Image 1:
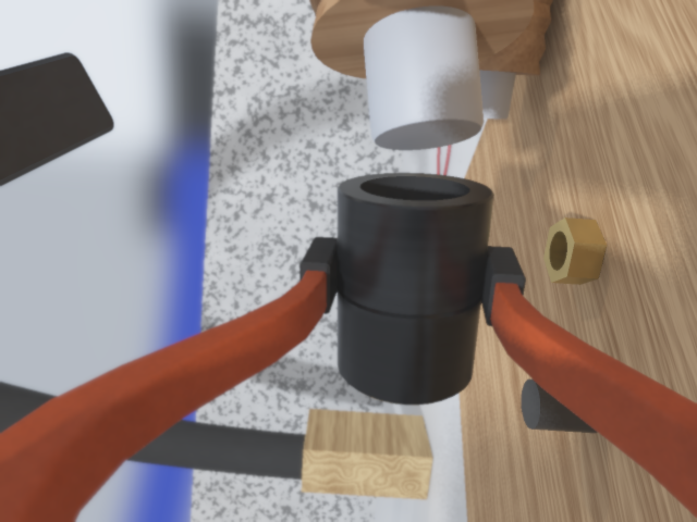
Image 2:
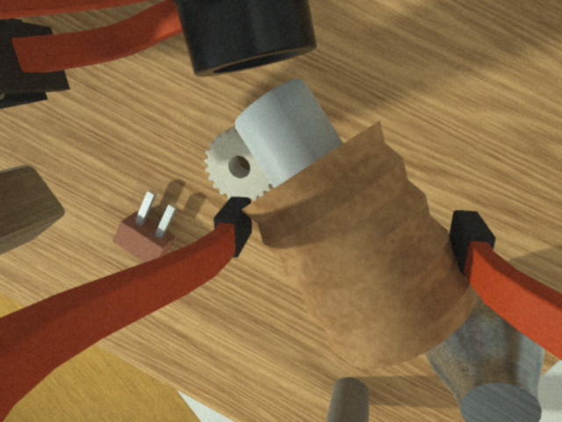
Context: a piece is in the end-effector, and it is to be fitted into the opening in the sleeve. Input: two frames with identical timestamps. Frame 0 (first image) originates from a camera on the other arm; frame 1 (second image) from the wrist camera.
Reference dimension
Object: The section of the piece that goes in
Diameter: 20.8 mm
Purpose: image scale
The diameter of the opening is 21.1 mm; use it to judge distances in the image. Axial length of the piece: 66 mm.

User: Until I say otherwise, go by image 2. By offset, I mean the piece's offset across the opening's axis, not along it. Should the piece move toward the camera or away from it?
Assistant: toward
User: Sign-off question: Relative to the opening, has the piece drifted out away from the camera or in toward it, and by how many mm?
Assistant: Out away from the camera, 1.7 mm
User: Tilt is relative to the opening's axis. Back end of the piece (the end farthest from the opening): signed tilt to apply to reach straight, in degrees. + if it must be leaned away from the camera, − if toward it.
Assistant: 13°
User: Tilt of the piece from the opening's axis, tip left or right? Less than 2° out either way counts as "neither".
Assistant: Left
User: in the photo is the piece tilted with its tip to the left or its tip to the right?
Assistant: left
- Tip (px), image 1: (427, 136)
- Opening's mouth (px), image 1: (414, 187)
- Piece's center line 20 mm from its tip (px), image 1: (418, 31)
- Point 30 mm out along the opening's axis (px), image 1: (424, 14)
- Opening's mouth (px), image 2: (256, 62)
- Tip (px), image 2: (268, 102)
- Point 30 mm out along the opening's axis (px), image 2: (282, 182)
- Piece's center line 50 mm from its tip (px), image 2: (373, 268)
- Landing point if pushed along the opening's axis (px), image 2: (259, 62)
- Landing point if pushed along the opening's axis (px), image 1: (423, 187)
